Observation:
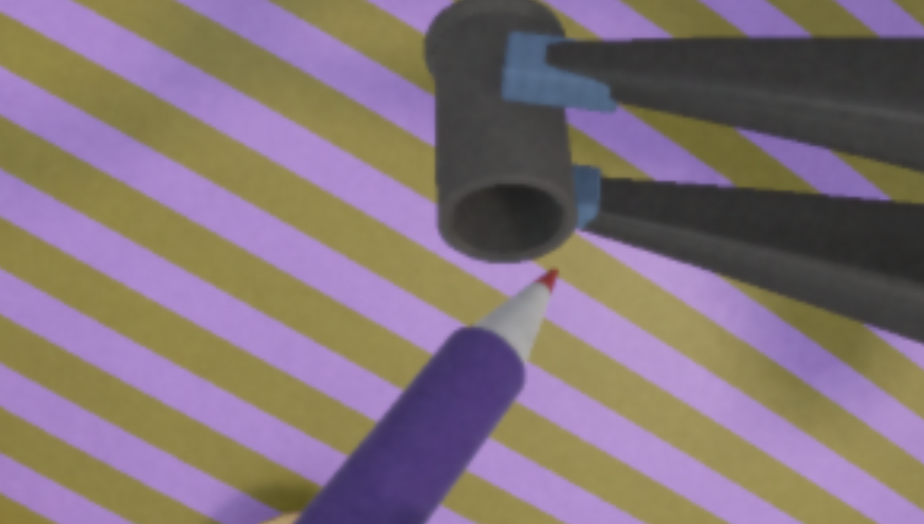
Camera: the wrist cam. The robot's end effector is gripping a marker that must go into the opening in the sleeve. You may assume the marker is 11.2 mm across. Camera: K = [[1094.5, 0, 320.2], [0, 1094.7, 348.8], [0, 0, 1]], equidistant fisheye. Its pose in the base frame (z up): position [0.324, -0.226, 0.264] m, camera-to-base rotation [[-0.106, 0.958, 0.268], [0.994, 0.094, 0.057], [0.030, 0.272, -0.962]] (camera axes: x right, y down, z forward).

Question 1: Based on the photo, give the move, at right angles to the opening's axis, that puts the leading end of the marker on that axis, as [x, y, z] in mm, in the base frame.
[-3.6, -7.7, 3.2]
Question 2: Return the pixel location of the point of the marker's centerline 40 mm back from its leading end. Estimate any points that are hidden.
(411, 458)
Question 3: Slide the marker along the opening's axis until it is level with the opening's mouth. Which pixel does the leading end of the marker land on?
(553, 251)
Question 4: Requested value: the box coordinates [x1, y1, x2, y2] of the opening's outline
[451, 187, 563, 256]
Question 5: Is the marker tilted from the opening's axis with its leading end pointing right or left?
Right
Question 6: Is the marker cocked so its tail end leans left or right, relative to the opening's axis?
Left
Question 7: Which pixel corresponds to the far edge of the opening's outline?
(510, 256)
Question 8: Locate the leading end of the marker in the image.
(554, 271)
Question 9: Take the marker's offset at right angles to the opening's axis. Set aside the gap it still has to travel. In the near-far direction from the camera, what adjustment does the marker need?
Move it nearer the camera.
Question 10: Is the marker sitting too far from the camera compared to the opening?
Yes
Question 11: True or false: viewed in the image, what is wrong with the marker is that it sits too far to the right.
True
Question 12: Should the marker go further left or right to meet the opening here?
left
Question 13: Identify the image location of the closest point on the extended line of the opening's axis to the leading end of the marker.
(508, 243)
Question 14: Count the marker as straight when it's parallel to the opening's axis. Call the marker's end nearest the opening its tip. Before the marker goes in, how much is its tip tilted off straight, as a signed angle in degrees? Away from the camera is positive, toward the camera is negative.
+21°
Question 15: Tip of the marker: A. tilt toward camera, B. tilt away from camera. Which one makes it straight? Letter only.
A
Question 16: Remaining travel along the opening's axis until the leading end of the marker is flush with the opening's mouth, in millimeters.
3.4 mm
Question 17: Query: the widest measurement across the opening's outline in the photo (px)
112 px
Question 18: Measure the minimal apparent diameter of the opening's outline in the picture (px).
70 px
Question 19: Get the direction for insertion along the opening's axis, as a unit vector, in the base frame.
[-0.68, 0.01, -0.74]
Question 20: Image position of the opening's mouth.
(507, 223)
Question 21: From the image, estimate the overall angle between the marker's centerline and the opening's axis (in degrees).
33°
